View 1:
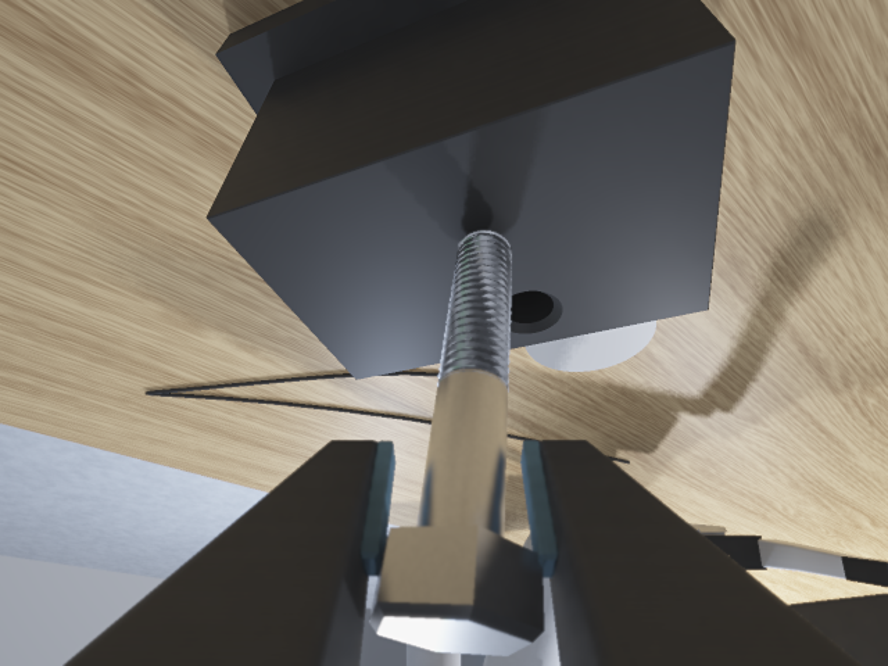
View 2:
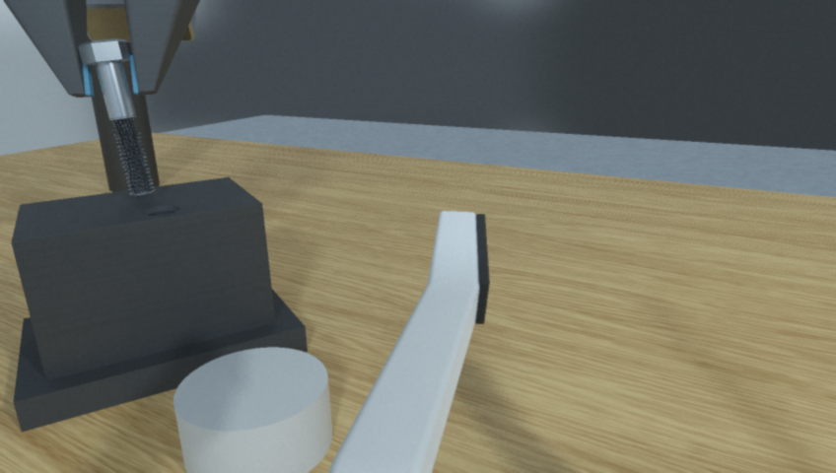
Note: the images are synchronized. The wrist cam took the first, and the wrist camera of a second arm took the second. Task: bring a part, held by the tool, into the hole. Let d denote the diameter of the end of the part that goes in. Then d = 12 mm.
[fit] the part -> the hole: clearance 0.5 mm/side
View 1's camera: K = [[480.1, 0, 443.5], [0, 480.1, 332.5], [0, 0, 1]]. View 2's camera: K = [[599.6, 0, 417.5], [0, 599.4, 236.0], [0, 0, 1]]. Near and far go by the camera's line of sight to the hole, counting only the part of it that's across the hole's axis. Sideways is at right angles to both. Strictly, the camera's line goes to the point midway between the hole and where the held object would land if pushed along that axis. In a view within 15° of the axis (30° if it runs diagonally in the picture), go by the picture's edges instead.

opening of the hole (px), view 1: (529, 313)
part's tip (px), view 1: (484, 251)
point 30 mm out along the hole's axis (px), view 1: (542, 417)
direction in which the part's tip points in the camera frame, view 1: [0.11, -0.73, 0.67]
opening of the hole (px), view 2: (160, 210)
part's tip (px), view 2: (143, 193)
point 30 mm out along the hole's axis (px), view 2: (149, 145)
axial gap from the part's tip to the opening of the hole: 2.9 mm
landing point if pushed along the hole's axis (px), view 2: (144, 199)
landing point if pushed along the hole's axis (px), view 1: (484, 242)
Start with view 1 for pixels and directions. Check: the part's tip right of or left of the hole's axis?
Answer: left
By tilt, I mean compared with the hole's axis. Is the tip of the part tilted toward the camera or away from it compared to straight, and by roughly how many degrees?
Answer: Away from the camera, 5°
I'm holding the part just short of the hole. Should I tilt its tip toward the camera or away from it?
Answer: Toward the camera.
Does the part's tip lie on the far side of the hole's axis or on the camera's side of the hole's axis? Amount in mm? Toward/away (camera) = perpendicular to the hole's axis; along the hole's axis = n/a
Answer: 25.8 mm to the camera's side
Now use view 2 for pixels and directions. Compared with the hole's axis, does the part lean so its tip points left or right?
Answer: right
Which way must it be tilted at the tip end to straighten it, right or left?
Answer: left
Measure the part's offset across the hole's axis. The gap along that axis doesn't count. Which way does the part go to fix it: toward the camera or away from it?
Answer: Toward the camera, 26.5 mm.
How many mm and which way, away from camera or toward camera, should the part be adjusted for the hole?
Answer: 26.5 mm toward the camera.
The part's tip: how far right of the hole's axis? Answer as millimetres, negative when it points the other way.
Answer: -6.4
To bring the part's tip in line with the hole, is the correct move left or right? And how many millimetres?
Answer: 6.4 mm right
